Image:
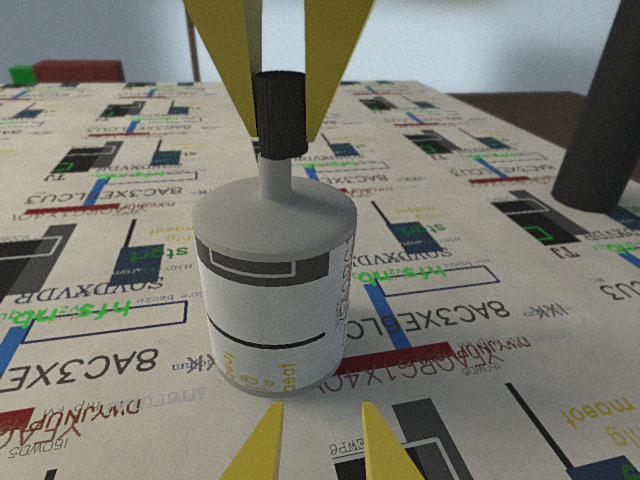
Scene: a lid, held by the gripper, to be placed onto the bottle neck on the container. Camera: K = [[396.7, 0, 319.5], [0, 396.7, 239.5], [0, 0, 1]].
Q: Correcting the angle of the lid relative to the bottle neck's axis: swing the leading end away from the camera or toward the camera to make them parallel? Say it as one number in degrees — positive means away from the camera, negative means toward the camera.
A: 0
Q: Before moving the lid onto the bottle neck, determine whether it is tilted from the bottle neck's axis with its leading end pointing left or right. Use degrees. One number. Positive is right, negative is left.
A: 0
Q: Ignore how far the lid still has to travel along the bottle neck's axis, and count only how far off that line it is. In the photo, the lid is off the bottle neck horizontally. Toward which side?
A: The right side
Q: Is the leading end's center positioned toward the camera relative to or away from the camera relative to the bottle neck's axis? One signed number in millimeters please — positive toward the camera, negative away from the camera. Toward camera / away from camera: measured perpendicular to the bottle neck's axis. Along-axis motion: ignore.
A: 1
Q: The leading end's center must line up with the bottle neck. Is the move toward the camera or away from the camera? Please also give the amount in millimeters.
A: 1 mm away
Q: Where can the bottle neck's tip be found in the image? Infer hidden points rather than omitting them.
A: (274, 154)
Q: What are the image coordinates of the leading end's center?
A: (283, 149)
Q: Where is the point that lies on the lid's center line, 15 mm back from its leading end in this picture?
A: (282, 101)
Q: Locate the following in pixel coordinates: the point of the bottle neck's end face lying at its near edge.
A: (274, 160)
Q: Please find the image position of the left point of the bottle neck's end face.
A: (257, 154)
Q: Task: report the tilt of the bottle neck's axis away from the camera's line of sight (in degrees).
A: 70
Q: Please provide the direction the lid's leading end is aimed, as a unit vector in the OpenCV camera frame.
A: [-0.03, 0.84, 0.54]
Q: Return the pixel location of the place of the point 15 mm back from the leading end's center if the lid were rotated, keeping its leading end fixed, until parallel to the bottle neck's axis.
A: (283, 101)
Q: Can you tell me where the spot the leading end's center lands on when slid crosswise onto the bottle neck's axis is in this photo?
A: (274, 148)
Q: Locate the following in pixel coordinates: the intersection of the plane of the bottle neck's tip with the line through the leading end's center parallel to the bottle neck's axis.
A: (283, 155)
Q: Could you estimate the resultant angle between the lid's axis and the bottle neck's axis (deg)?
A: 0
